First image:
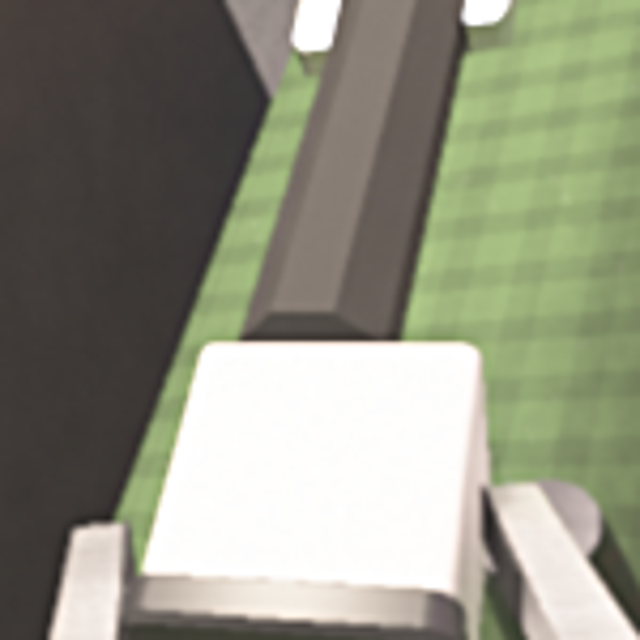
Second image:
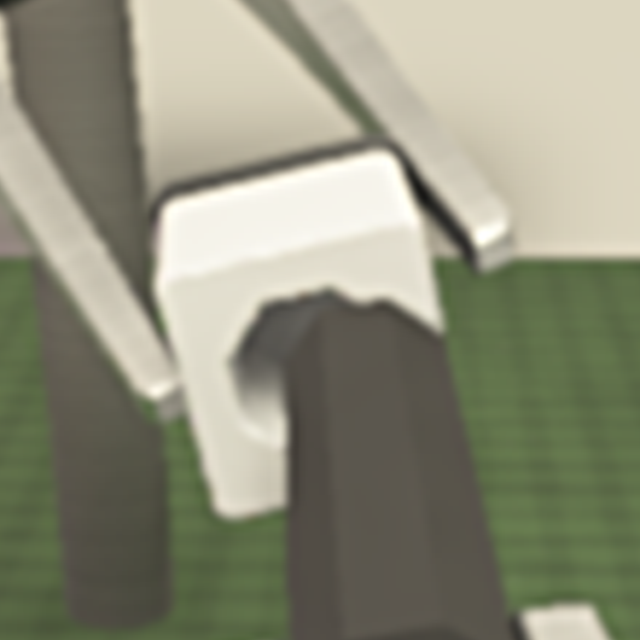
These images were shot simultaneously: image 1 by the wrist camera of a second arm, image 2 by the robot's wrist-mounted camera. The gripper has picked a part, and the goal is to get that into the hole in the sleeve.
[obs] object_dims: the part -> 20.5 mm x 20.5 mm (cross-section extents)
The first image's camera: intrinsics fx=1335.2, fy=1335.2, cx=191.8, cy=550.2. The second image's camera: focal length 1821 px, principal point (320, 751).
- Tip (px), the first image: (314, 365)
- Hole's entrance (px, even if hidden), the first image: (353, 434)
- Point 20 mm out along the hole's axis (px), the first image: (373, 325)
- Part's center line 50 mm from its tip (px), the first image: (376, 132)
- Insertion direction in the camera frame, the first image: [-0.21, 0.82, -0.54]
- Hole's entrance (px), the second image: (315, 374)
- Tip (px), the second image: (368, 379)
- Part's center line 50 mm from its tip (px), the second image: (391, 554)
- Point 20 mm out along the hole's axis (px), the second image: (324, 430)
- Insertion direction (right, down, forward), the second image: [-0.06, -0.52, 0.85]
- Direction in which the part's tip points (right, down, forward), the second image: [-0.02, -0.54, 0.84]
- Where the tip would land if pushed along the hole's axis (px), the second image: (362, 351)
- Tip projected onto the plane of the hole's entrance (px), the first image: (301, 425)
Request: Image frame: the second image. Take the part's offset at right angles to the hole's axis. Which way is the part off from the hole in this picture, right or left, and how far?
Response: Right, 6.7 mm
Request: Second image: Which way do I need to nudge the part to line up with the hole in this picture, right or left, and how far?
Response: Left, 6.7 mm
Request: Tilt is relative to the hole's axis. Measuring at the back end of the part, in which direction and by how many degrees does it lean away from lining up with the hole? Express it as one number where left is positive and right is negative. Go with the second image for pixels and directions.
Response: +2°
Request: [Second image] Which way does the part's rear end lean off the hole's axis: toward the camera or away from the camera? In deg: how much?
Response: Away, 1°
